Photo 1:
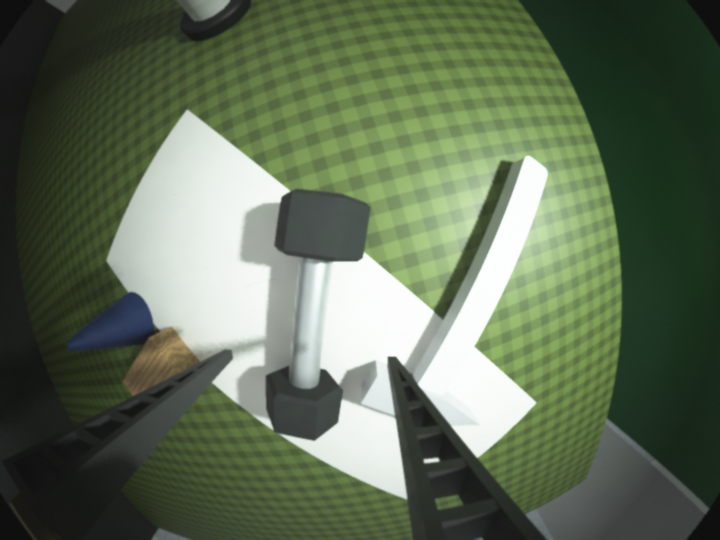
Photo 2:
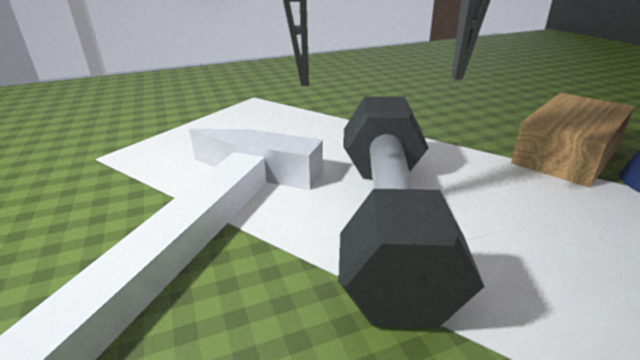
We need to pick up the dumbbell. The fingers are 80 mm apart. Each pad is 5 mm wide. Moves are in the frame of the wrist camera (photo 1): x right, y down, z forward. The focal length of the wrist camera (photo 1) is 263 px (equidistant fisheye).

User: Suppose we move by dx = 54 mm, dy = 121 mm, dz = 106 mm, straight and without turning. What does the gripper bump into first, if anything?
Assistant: The dumbbell
